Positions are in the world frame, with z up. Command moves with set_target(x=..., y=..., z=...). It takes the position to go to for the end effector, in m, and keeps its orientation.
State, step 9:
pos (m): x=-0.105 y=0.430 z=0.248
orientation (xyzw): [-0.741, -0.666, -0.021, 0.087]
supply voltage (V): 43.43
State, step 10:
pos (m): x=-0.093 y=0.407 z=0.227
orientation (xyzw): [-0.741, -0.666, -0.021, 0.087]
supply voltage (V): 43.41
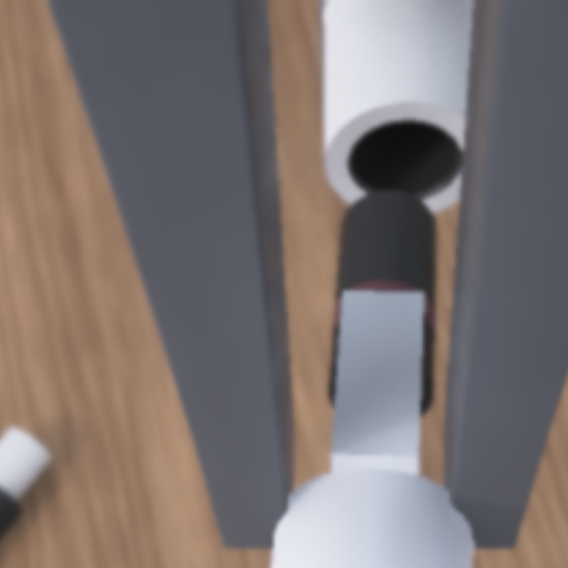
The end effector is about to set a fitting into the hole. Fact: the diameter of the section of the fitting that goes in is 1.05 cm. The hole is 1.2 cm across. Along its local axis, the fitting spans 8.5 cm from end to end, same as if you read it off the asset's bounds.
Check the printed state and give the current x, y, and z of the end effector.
x=-0.093 y=0.407 z=0.227
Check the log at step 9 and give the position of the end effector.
x=-0.105 y=0.430 z=0.248
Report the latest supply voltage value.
43.41 V
